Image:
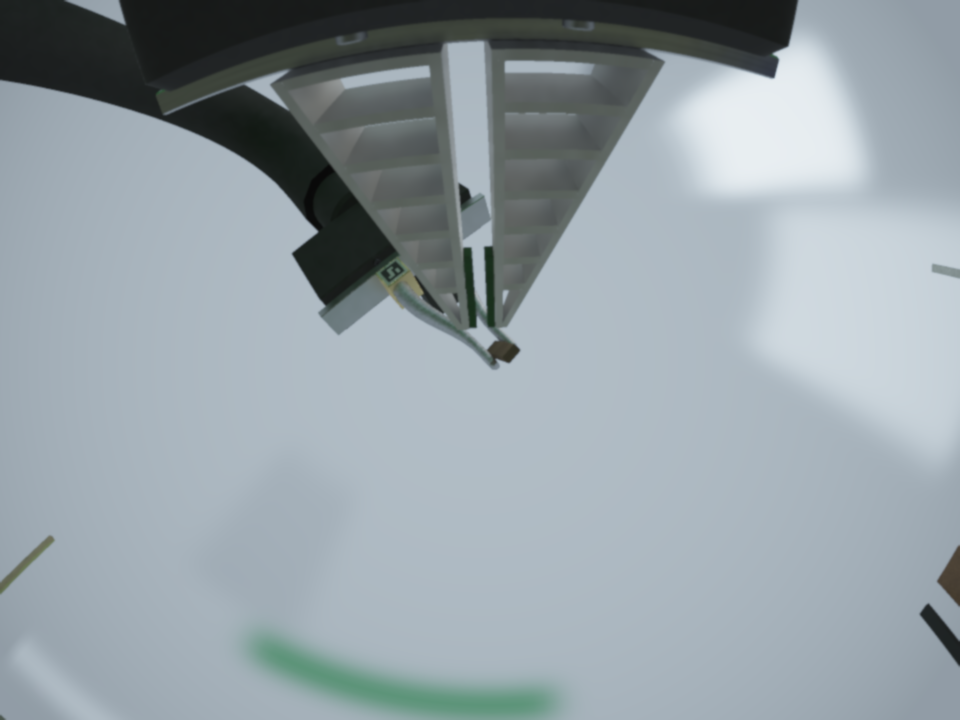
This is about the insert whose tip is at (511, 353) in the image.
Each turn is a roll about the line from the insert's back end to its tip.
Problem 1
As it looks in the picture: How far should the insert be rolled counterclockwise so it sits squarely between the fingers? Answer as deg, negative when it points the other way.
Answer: -10
